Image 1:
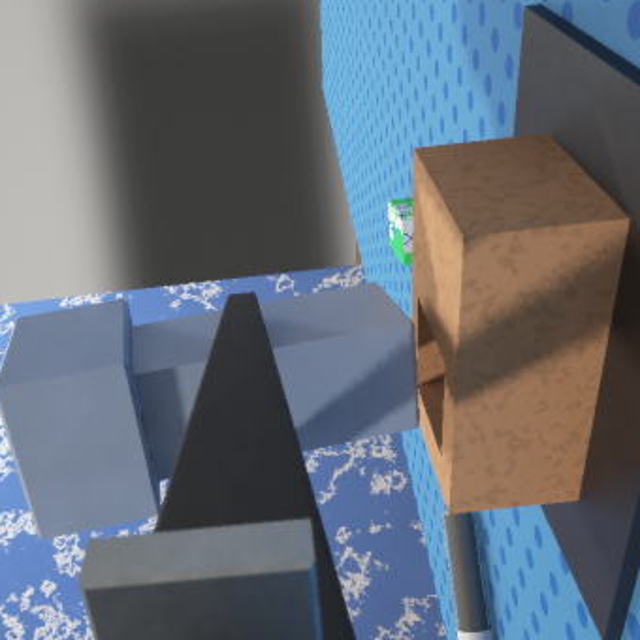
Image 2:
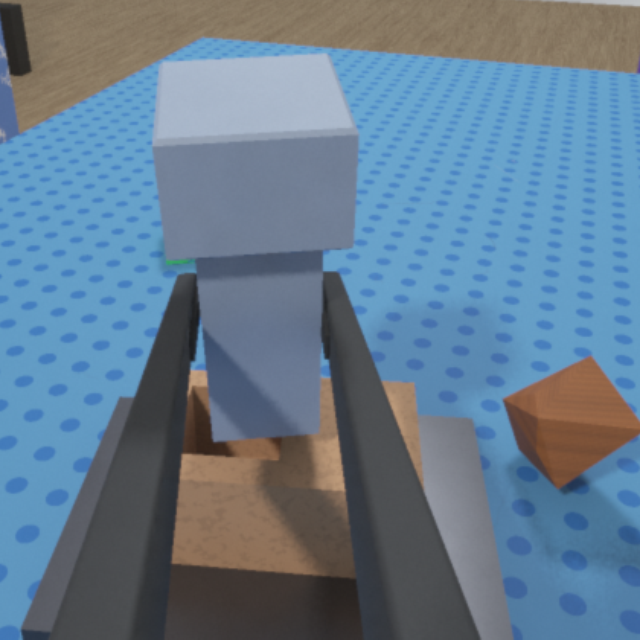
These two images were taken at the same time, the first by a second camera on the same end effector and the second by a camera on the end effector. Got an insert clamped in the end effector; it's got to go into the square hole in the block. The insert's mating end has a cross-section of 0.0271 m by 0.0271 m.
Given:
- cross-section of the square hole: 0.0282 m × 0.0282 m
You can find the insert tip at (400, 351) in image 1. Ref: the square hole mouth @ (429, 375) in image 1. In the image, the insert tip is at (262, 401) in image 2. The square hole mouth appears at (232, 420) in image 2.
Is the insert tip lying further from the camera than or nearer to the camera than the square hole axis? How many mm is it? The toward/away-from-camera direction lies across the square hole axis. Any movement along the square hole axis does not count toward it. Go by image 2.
1 mm nearer
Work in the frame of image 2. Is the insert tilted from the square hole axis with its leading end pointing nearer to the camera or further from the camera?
Further
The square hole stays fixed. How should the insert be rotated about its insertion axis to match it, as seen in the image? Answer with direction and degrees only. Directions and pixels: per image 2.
clockwise 10.4 degrees
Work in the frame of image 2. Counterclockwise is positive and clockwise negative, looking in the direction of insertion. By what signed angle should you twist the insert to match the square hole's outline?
-10.4°
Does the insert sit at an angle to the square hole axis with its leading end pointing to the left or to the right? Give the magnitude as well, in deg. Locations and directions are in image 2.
1.2° right
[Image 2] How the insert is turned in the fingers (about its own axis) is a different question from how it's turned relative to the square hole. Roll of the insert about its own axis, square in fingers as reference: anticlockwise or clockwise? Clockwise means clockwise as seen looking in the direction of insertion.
Anticlockwise
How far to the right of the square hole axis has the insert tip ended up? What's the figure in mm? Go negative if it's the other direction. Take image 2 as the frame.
8
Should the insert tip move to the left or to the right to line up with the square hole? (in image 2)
Left
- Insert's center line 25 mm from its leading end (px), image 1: (298, 371)
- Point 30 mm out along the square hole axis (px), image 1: (308, 389)
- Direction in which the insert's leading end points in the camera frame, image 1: [0.98, -0.18, 0.09]
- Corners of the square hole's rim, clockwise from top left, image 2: (192, 385), (288, 391), (278, 460), (171, 453)
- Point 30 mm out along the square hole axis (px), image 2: (229, 330)
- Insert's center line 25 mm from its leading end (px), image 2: (259, 332)
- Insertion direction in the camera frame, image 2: [0.01, 0.88, 0.48]
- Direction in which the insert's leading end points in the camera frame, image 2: [0.02, 0.81, 0.59]
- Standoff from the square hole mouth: 7 mm
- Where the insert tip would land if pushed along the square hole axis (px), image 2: (263, 422)
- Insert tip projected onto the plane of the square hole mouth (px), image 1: (430, 348)
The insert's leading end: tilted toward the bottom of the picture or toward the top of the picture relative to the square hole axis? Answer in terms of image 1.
Up
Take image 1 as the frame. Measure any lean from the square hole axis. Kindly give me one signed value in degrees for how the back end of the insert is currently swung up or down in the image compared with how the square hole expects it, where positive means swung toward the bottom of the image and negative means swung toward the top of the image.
+4.7°
